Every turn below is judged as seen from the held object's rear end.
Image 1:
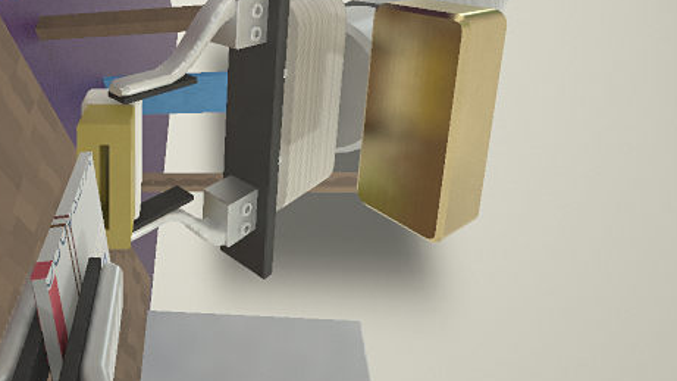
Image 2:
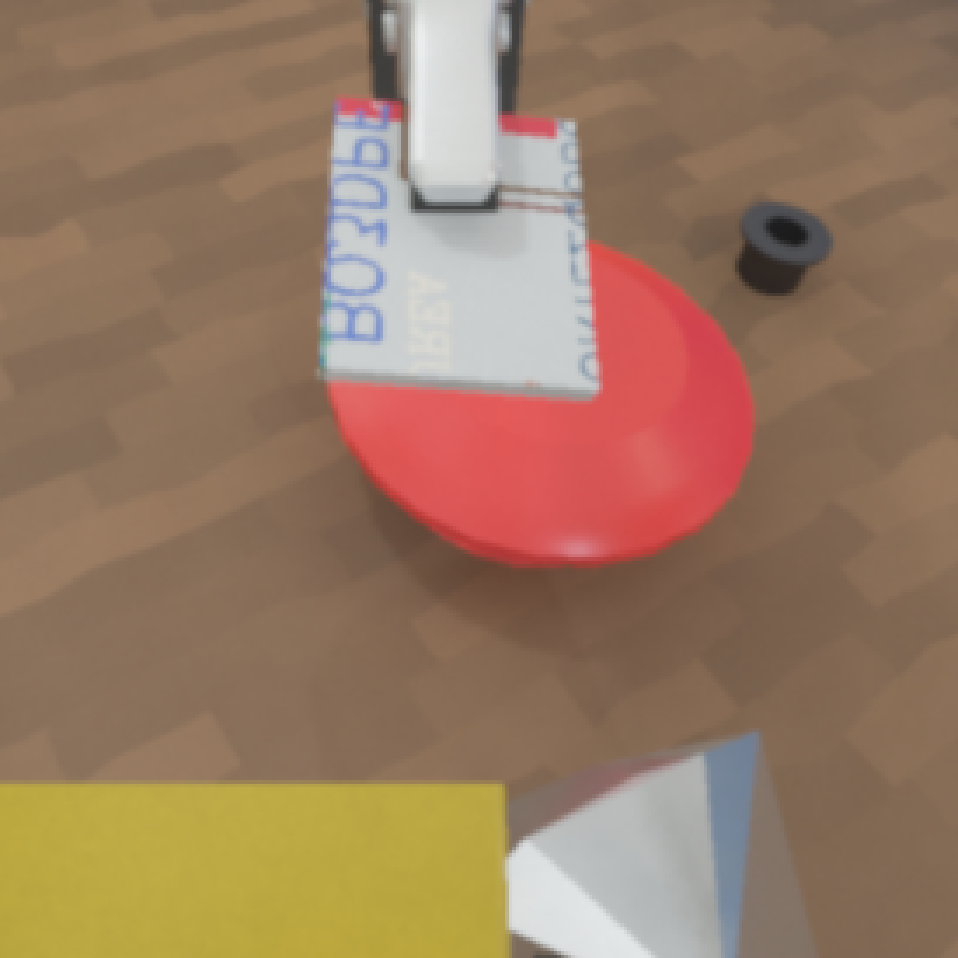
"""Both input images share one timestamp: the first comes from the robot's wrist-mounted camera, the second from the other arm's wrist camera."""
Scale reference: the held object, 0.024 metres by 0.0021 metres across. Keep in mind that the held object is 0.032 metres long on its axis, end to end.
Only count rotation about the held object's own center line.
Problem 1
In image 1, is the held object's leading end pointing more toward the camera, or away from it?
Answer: away

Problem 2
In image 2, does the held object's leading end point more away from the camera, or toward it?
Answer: toward

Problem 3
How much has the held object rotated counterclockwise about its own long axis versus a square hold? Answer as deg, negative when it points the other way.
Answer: 9

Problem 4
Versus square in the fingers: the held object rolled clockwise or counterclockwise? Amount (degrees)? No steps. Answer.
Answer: 9° counterclockwise
